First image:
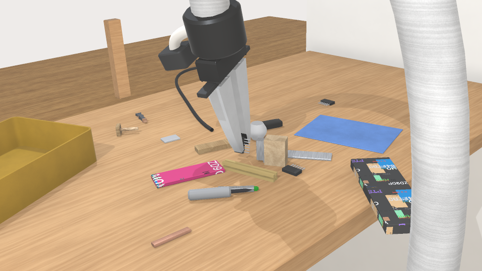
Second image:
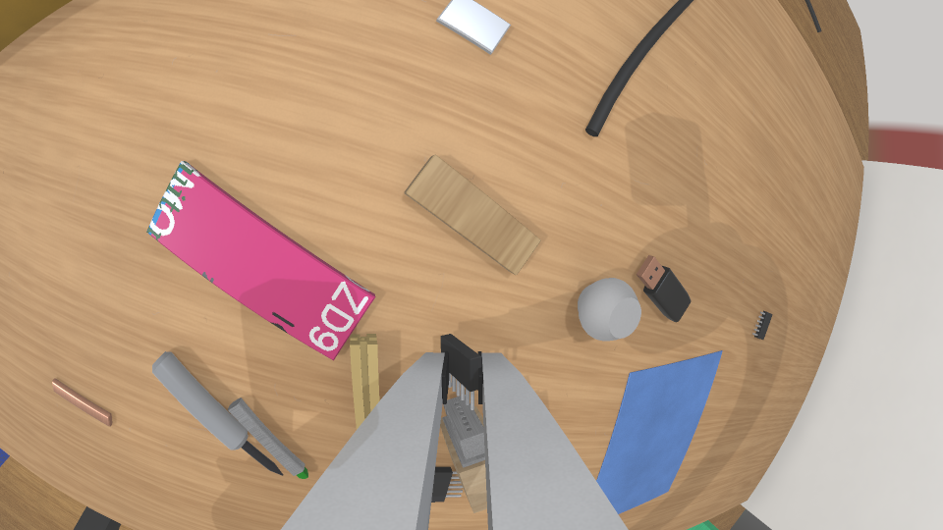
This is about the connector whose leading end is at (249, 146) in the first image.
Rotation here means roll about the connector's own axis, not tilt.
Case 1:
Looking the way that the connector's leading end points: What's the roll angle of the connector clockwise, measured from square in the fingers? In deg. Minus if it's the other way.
-30

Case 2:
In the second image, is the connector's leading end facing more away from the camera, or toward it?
away

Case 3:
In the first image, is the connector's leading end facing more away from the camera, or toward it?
toward
